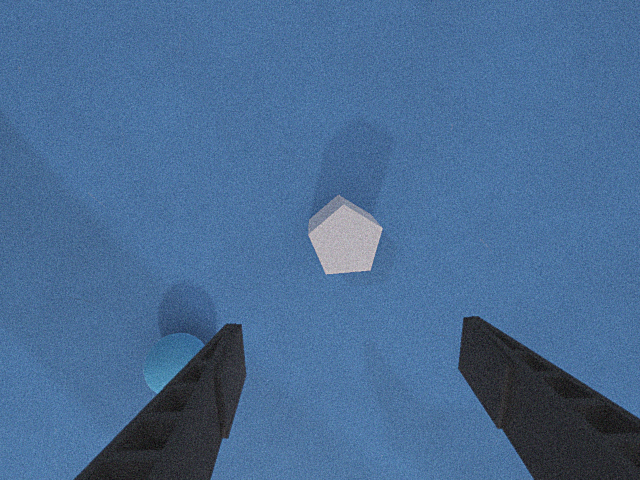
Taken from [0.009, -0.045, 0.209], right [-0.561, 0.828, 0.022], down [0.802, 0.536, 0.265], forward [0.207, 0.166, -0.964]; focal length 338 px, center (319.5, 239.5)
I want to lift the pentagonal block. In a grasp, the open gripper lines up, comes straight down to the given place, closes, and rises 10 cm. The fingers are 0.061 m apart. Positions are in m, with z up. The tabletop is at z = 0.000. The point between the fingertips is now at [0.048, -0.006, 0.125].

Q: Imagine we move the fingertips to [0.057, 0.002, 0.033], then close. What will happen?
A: It's held firmly, and lifts cleanly.
